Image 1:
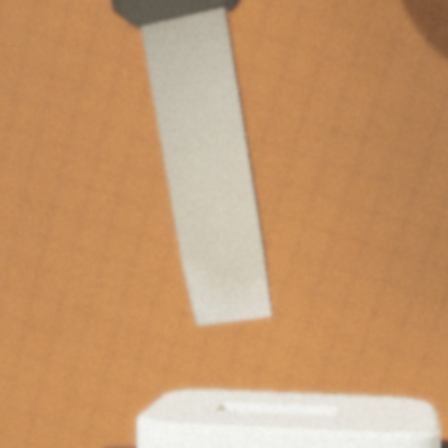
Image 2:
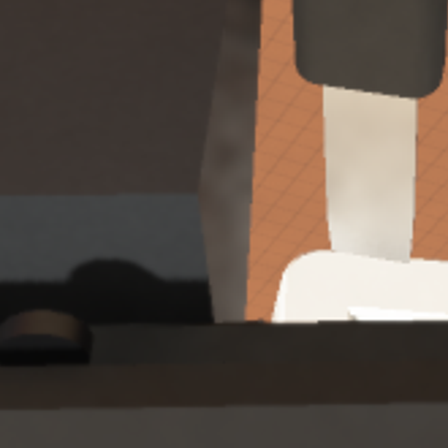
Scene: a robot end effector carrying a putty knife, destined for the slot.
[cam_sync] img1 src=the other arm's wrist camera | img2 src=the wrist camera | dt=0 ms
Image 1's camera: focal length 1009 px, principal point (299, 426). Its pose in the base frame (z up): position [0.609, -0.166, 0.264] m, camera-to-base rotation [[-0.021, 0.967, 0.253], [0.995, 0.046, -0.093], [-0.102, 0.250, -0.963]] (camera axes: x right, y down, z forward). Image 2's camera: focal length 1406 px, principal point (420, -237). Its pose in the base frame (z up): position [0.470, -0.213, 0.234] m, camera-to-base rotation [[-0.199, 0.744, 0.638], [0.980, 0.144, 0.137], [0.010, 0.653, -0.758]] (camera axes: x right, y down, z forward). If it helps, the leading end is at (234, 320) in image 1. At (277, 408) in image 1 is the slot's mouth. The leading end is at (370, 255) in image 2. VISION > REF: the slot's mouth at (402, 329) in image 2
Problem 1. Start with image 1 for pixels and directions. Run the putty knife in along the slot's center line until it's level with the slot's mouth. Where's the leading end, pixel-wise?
(233, 400)
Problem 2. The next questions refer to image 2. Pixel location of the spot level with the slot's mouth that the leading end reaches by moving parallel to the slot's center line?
(356, 298)
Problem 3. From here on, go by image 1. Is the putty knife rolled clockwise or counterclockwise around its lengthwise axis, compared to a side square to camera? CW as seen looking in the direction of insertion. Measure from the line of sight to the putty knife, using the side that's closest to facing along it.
clockwise
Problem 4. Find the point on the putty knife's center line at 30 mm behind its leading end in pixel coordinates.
(192, 69)
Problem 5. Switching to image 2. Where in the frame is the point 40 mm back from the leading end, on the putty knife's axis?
(370, 45)
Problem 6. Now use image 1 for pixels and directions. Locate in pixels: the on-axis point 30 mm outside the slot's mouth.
(282, 154)
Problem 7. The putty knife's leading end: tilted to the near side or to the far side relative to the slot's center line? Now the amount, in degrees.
near side, 1°
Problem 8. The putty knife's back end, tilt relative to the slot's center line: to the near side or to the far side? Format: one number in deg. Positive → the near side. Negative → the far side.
-1
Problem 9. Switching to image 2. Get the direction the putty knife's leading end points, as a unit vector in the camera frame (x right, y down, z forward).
[-0.02, 0.78, 0.63]
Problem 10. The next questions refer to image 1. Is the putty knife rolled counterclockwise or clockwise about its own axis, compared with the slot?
clockwise
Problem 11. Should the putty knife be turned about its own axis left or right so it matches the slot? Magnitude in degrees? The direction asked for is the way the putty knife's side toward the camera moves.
right, 11°
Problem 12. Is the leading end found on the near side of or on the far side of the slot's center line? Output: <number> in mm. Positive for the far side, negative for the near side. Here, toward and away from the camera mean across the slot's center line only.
4
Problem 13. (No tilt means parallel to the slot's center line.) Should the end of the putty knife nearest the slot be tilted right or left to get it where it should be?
left
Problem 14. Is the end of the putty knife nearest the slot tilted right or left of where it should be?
right
